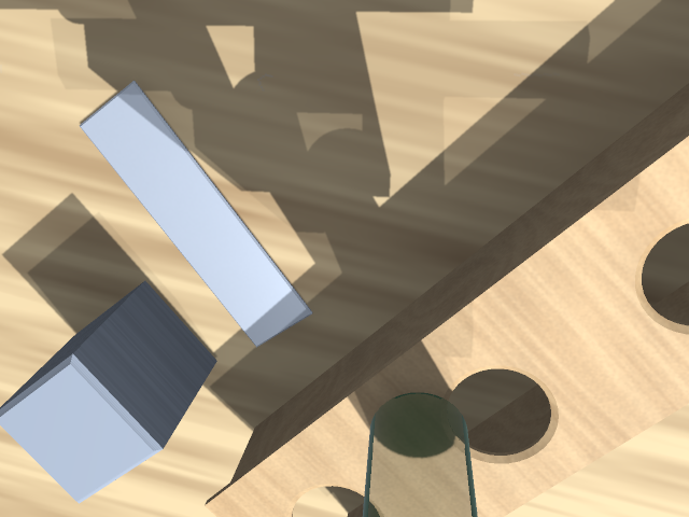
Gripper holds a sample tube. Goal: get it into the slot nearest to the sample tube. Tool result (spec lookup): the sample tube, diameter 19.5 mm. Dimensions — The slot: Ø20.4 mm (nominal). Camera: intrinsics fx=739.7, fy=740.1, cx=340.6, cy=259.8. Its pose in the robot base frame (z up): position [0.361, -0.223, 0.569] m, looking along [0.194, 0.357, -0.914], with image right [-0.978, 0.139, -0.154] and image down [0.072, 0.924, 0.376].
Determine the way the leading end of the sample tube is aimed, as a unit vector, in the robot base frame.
[0.07, -0.02, -1.00]
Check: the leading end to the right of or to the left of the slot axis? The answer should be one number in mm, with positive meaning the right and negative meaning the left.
-15.8
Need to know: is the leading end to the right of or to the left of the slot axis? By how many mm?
Left, 15.8 mm
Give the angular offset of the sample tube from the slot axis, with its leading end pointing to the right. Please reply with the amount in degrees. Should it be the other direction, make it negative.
-4
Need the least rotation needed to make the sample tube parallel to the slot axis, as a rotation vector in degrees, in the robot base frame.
[1, 4, 0]
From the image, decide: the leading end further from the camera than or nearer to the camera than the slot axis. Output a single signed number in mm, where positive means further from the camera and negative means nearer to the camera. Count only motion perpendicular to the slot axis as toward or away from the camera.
3.1
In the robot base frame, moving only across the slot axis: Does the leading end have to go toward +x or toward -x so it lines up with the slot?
-x
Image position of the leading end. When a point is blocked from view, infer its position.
(418, 431)
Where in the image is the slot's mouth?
(498, 416)
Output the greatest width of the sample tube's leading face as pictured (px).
87 px
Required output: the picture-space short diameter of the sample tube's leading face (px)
72 px
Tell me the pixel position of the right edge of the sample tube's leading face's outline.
(462, 431)
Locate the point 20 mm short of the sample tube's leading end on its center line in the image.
(419, 498)
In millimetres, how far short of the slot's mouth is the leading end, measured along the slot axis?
2.0 mm
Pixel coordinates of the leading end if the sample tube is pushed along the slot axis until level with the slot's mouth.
(419, 425)
